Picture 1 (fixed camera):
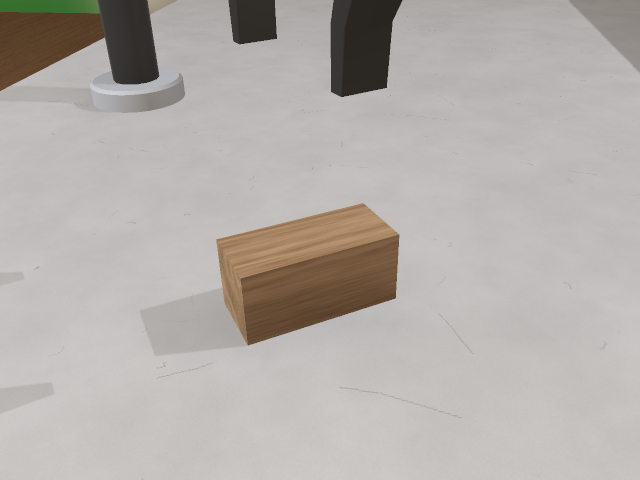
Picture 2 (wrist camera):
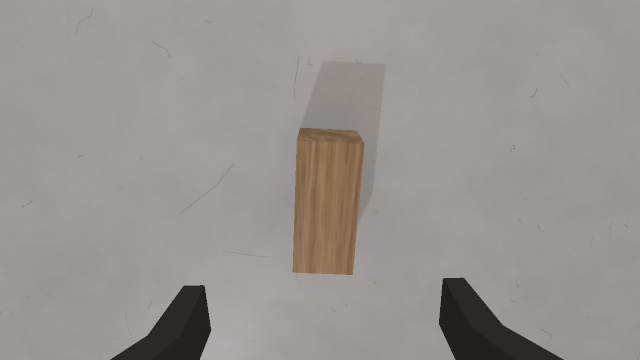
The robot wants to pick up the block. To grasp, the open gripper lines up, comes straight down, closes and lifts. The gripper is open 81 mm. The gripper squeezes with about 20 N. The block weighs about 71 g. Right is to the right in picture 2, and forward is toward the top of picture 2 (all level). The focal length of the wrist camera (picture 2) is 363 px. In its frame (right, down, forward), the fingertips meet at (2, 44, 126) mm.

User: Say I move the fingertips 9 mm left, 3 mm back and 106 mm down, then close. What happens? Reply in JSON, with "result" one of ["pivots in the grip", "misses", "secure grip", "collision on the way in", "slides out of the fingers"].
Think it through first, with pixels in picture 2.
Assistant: Open fingertips: (242, 202) and (371, 199)
Their height above the table: 20 mm
Way in: clear.
The fingers overlap it by 19 mm from their tips.
Width at the pads: 36 mm
Once gripped, the pads press on it head-on.
Weight: about 71 g
Center of mass: (325, 199), 1 mm horizontally from the middle of where it's gripped
The pads can hold that.
Answer: {"result": "secure grip"}

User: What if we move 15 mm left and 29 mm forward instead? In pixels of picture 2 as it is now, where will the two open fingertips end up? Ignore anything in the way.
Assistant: (153, 233) and (404, 225)

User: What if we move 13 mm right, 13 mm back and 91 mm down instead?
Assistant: (276, 227) and (411, 223)

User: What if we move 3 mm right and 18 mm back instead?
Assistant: (219, 350) and (442, 344)

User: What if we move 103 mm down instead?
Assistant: (255, 200) and (386, 196)

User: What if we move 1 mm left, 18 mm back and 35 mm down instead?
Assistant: (230, 291) and (408, 285)

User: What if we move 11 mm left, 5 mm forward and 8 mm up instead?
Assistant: (166, 312) and (416, 304)

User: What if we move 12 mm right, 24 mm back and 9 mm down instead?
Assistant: (252, 346) and (458, 340)
